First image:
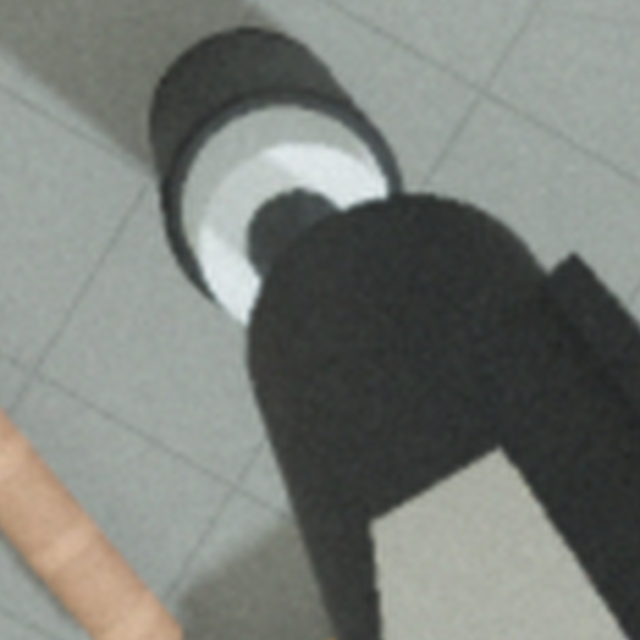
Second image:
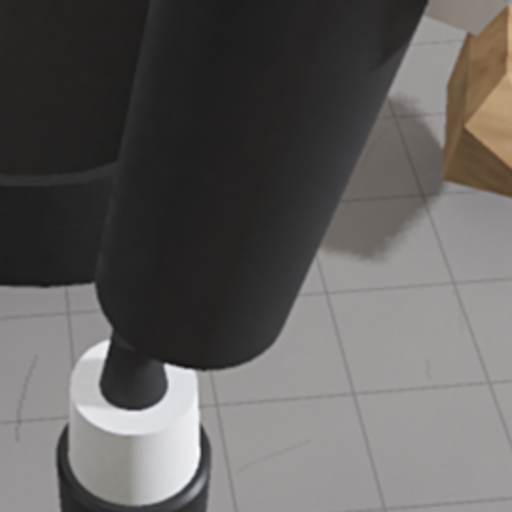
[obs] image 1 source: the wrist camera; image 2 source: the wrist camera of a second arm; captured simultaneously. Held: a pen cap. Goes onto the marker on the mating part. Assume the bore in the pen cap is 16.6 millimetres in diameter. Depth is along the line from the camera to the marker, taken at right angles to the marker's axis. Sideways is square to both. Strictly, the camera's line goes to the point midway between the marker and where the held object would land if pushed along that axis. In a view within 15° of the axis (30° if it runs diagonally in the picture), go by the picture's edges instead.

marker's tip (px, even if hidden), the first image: [311, 269]
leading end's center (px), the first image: [398, 337]
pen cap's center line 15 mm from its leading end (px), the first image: [456, 446]
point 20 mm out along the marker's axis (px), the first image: [347, 349]
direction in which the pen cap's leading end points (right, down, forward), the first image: [-0.03, -0.31, 0.95]
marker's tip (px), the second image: [133, 333]
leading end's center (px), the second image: [191, 291]
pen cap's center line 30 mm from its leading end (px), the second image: [268, 53]
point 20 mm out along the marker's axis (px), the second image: [134, 185]
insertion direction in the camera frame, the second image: [0.01, 0.57, 0.82]
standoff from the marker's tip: 6 mm
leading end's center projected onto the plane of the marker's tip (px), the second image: [189, 329]
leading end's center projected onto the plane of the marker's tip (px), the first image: [386, 314]
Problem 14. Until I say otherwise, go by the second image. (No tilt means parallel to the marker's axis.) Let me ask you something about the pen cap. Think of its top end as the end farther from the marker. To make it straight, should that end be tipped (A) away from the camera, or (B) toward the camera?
A
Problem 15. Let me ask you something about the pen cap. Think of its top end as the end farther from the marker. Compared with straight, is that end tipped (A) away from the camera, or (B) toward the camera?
B
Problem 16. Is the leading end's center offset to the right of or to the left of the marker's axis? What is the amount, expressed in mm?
right, 6 mm
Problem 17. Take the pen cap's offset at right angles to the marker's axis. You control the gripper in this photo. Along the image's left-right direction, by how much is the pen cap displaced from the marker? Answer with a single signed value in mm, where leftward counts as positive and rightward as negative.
-6 mm
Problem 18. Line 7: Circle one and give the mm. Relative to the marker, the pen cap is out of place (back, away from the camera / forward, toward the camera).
Back, away from the camera, 1 mm
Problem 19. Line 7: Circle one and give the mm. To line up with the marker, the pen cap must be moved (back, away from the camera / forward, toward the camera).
Forward, toward the camera, 1 mm
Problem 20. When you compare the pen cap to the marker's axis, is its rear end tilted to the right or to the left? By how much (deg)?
right, 9 degrees
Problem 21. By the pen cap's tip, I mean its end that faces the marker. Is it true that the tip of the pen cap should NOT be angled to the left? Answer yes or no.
yes
